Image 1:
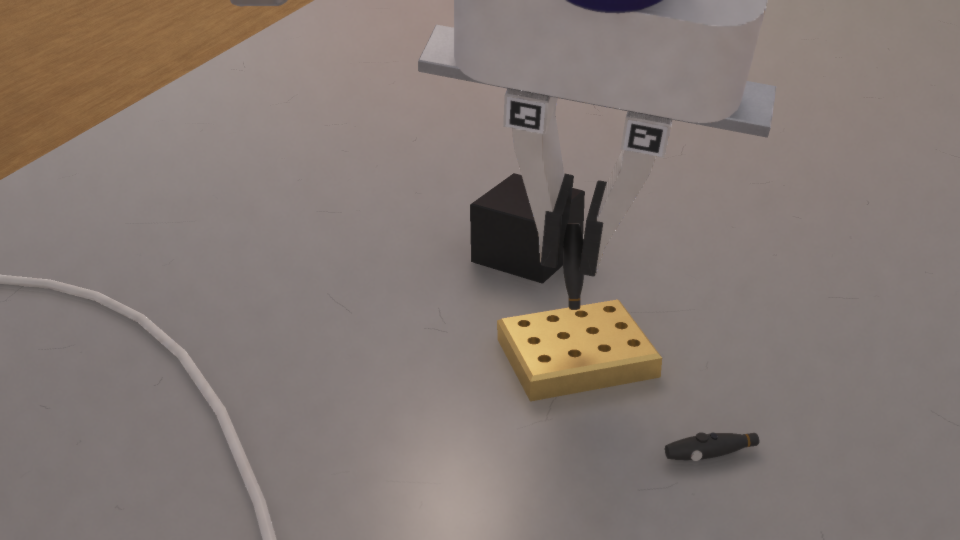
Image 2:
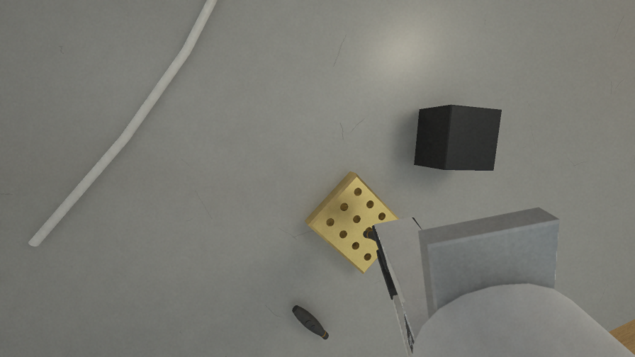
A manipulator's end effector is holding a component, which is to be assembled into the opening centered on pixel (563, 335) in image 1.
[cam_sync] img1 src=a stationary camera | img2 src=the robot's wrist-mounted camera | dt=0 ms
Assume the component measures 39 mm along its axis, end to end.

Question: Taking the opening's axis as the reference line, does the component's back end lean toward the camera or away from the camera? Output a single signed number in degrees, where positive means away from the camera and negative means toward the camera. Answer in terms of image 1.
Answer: +21

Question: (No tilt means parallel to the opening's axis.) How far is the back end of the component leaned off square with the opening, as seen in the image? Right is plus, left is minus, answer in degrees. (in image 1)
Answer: -3°

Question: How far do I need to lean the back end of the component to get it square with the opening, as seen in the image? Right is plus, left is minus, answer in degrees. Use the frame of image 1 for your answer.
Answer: 3°

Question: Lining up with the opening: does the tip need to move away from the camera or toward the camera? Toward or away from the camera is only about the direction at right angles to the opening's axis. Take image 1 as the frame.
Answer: Away

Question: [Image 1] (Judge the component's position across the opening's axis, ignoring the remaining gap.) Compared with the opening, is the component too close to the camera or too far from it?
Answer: Too close

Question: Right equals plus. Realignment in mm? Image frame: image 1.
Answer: -4.7 mm

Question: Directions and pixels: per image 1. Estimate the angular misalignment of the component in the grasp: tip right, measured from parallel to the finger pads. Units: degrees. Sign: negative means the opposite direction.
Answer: +12
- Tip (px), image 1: (574,308)
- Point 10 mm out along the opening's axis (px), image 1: (564,317)
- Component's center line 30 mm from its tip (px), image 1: (573,244)
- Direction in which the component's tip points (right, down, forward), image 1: [0.03, 0.99, 0.15]
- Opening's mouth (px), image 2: (356,219)
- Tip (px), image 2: (365,234)
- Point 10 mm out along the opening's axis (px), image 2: (362,223)
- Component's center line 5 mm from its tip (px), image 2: (370,234)
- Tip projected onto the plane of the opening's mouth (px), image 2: (355,226)
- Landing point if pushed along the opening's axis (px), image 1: (573,339)
